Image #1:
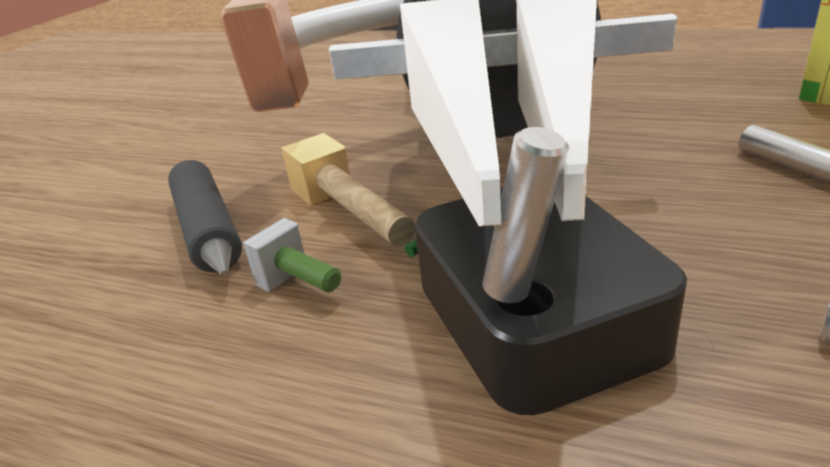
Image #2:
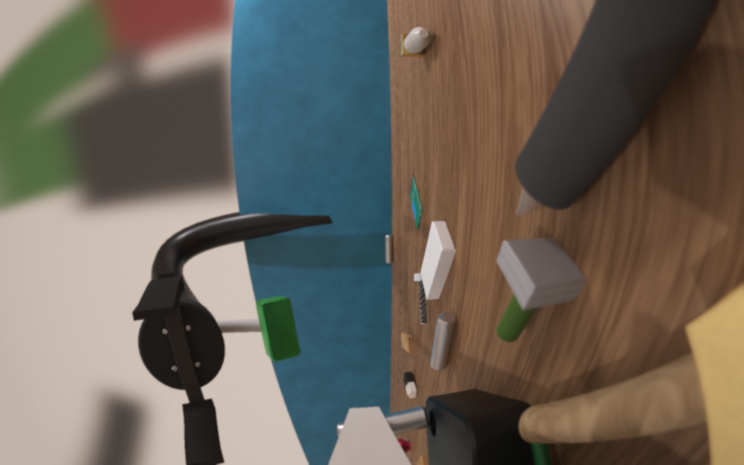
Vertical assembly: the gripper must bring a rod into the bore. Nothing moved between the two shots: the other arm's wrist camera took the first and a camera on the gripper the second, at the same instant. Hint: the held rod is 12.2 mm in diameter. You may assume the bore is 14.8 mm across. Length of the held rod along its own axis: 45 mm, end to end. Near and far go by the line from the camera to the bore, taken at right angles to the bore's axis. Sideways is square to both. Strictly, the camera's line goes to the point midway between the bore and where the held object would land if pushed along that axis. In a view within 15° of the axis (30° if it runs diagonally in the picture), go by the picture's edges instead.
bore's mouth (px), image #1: (524, 296)
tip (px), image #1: (504, 289)
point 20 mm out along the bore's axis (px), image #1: (524, 232)
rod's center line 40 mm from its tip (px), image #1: (538, 157)
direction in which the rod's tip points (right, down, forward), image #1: [-0.10, 0.80, 0.60]
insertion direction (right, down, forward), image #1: [0.10, 0.84, 0.53]
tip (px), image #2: (427, 416)
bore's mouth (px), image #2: (432, 423)
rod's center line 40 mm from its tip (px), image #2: (349, 431)
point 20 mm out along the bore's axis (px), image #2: (392, 428)
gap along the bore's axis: 3 mm
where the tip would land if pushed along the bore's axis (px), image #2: (432, 415)
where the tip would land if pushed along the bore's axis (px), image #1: (505, 298)

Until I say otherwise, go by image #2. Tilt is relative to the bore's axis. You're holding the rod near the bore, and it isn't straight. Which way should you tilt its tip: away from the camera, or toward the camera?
away

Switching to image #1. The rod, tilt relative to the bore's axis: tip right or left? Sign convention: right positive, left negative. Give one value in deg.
-12

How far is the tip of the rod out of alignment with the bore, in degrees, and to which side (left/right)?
12 degrees, left
